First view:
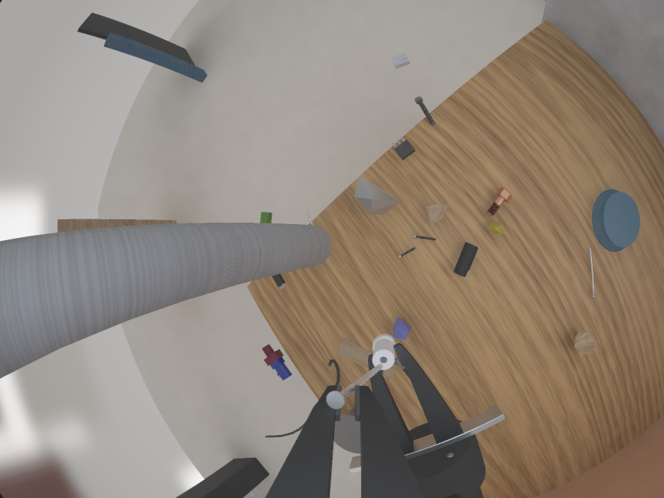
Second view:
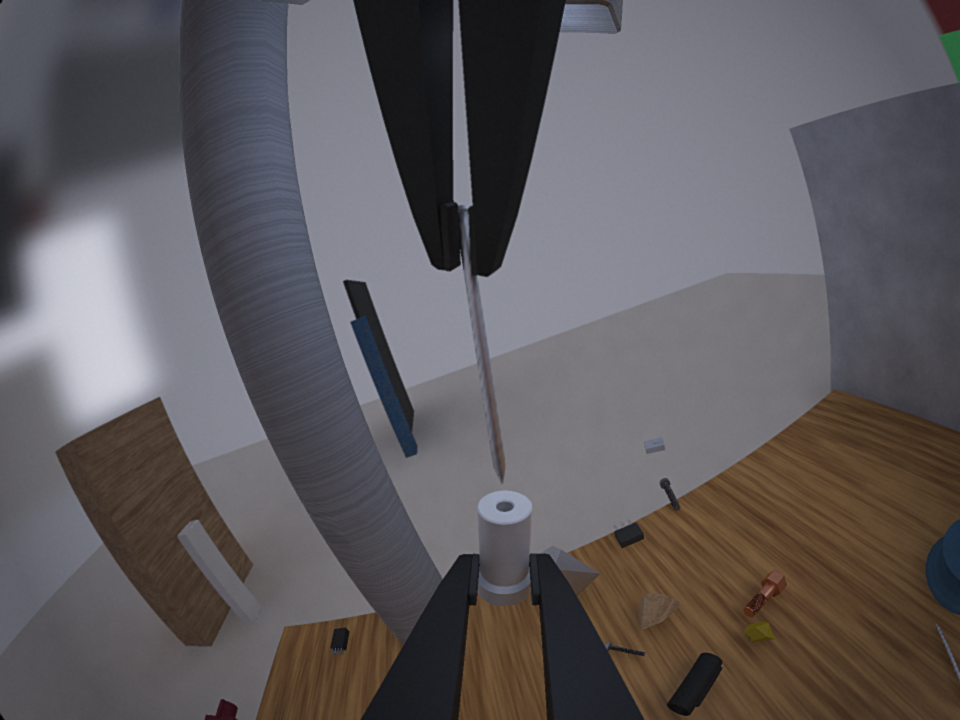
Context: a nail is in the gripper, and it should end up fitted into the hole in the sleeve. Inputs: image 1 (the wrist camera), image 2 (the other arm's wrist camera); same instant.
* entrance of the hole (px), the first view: (383,360)
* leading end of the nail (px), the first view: (382,364)
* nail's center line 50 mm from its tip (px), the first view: (354,386)
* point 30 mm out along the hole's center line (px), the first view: (382,379)
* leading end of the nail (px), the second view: (502,484)
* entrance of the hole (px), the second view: (504,505)
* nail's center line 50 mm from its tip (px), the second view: (472,289)
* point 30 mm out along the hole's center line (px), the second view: (504,403)
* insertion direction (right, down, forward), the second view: [0.02, 0.96, 0.27]
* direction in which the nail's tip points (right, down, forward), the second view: [0.15, 0.99, 0.01]
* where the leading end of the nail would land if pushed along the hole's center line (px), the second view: (502,505)
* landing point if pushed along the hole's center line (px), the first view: (382,360)
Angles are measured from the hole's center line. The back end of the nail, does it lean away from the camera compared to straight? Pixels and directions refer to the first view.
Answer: No
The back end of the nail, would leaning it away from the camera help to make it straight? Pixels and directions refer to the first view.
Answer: Yes
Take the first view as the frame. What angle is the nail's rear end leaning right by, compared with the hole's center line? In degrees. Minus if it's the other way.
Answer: -13
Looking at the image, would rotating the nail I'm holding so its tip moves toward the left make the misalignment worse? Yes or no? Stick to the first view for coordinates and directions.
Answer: No
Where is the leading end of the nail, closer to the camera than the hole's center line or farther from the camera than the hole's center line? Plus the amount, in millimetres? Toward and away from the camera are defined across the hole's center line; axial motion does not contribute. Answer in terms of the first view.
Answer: 0 mm
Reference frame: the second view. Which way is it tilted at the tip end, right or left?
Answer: right
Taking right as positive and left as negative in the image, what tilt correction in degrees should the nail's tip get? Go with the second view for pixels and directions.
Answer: -8°
